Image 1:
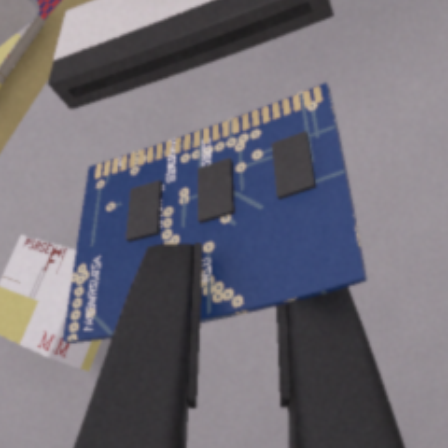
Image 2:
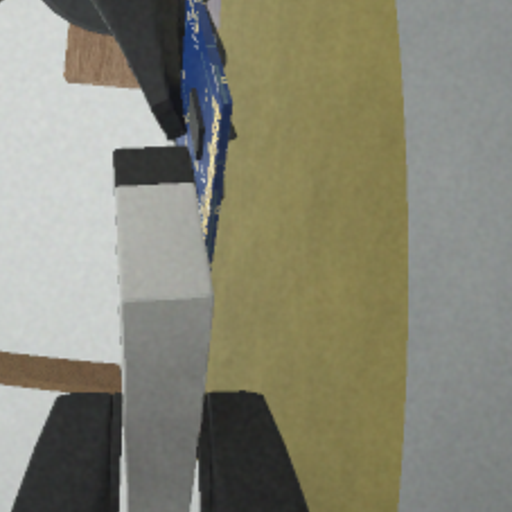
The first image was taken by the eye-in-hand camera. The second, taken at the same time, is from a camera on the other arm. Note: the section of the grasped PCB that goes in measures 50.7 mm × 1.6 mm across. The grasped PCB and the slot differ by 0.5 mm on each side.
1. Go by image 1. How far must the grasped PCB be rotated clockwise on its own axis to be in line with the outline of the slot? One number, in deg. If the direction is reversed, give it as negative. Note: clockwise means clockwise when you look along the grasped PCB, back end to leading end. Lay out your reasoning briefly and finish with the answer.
Across its leading end, its midline runs from x=93, y=167 to x=324, y=85
Matched to the slot, that would run from x=90, y=164 to x=326, y=89
So it's rolled about 2° counterclockwise
Answer: +2
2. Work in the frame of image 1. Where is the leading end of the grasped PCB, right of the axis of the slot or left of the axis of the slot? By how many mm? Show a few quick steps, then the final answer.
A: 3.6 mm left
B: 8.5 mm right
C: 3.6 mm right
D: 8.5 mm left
Leading end at x=201, y=131, slot at x=183, y=54
Gap along the axis ≈ 11.2 mm
Pushed straight in, it lands at x=201, y=89
Its miss has a component of 18.3 px right
Scale that way ≈ 5.12 px/mm
Offset = 18.3 / 5.12 = 3.6 mm
Answer: C
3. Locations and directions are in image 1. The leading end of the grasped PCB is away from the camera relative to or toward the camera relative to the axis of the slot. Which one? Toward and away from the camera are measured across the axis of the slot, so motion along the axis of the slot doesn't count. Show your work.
Image 1: leading end at x=201, y=131, slot at x=183, y=54
Image 2: leading end at x=211, y=237, slot at x=150, y=301
Let g be the gap along the axis, d the offset away from image 1's camera, and s the offset to the right in image 1
s ≈ 3.6 mm
In image 1 it looks 14.5 mm out along the axis: 0.68 g + 0.74 d - 0.02 s = 14.5
In image 2 it looks 10.2 mm across the axis (right is positive): 0.92 d + 0.4 s = 10.2
Solving: g = 11.1 mm, d = 9.5 mm
Answer: Away
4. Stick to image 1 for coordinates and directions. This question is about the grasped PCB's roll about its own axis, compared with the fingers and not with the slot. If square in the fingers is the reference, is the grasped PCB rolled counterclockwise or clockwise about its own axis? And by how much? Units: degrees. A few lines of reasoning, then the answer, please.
Across its leading end, its midline runs from x=93, y=167 to x=324, y=85
Square in the fingers, that would run from x=71, y=132 to x=332, y=124
So it's rolled about 26° counterclockwise
Answer: Counterclockwise, 26°
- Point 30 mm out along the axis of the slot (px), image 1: x=179, y=182
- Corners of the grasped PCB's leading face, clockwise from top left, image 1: x=91, y=164, x=323, y=82, x=326, y=88, x=95, y=169
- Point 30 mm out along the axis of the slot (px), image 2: x=138, y=169
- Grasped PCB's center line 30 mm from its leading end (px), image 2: x=189, y=123
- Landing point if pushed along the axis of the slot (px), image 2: x=220, y=291
